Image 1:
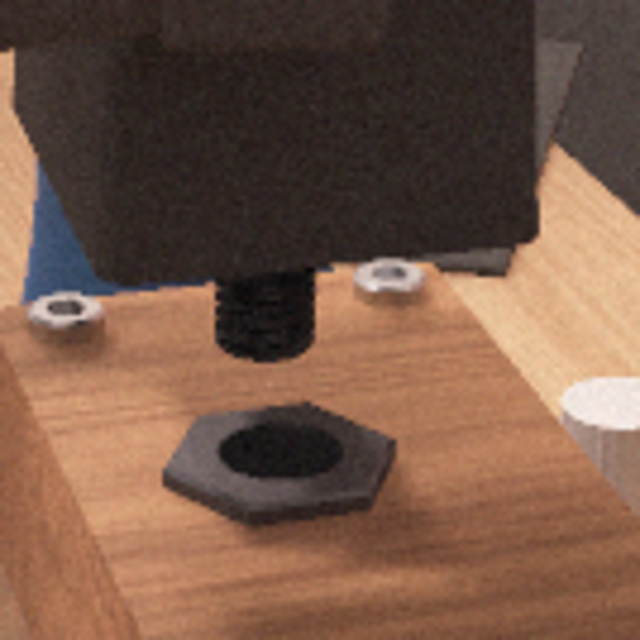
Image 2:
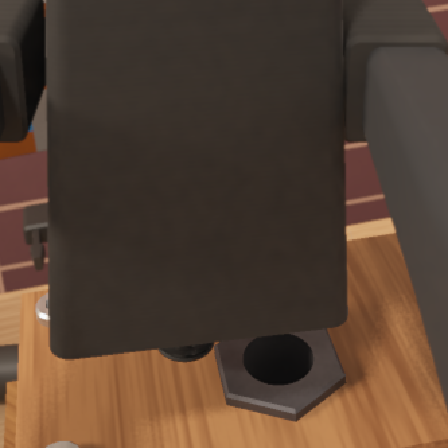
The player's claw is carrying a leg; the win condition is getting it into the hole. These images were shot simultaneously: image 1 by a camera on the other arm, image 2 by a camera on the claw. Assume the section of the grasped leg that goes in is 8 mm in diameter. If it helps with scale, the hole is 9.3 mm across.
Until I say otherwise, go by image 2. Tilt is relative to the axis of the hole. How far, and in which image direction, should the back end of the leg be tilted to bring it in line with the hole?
4° to the left
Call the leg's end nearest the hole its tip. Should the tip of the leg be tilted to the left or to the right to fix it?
The tip should be tilted to the right.
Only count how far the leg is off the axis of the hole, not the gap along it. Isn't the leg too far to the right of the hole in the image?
No
